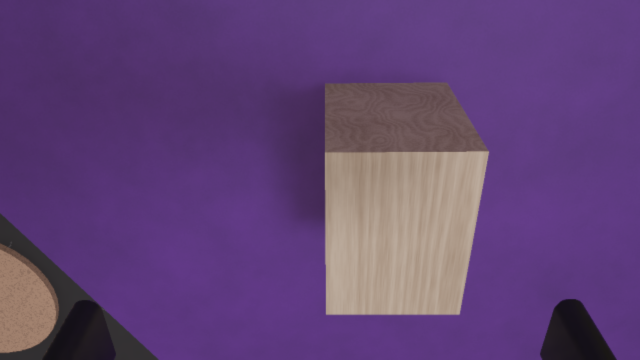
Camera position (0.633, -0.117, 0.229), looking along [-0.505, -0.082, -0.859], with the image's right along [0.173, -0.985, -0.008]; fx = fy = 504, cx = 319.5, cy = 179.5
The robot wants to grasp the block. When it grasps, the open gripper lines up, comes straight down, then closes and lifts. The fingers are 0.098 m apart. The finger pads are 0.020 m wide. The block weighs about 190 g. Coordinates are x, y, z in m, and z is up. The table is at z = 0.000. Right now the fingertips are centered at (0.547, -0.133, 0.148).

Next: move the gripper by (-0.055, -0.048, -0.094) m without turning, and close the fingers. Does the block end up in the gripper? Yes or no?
Yes
